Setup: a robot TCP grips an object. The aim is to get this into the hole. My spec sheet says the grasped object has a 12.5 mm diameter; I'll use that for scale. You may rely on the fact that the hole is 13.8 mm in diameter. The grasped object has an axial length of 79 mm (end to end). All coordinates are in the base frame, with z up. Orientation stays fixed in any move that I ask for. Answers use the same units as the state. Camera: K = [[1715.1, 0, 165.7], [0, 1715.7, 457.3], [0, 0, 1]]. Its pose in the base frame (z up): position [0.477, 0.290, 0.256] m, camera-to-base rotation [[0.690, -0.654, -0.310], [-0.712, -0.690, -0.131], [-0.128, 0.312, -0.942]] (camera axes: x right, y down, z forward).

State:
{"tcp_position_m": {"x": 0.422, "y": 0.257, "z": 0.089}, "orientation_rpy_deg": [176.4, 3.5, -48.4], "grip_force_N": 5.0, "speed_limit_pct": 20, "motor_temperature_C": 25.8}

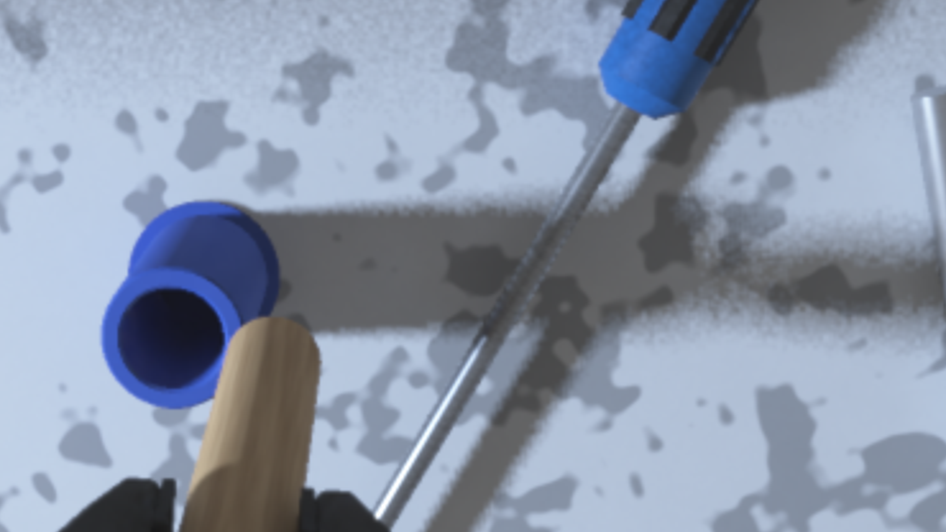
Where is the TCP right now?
{"x": 0.422, "y": 0.257, "z": 0.089}
